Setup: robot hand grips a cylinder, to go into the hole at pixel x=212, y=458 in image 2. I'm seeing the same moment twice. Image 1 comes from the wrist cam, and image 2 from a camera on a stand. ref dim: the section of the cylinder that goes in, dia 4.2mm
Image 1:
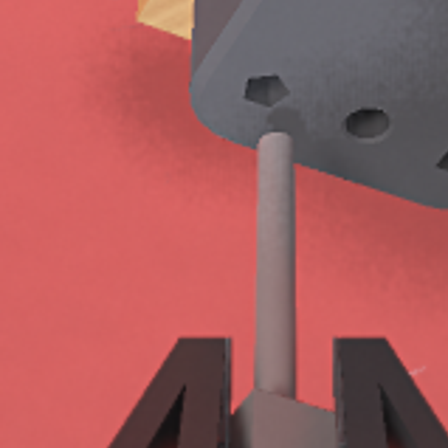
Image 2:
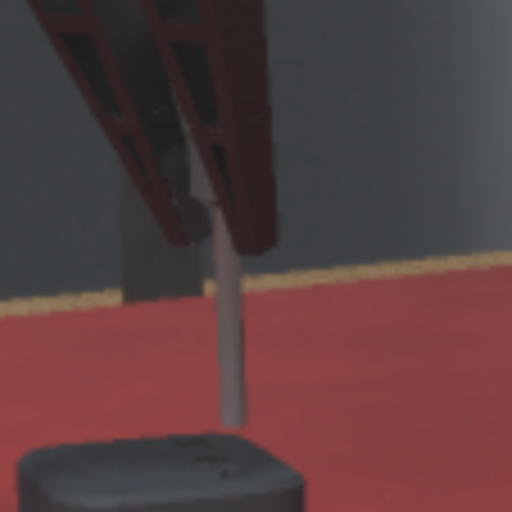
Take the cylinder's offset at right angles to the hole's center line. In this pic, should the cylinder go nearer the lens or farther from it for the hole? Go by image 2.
Farther
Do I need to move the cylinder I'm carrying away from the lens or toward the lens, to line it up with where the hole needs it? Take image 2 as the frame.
I need to move it away from the lens.
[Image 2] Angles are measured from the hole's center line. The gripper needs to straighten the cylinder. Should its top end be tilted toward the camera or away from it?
away
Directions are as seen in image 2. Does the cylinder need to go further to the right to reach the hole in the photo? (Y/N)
N
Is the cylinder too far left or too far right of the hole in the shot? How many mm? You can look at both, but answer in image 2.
Right, 4 mm
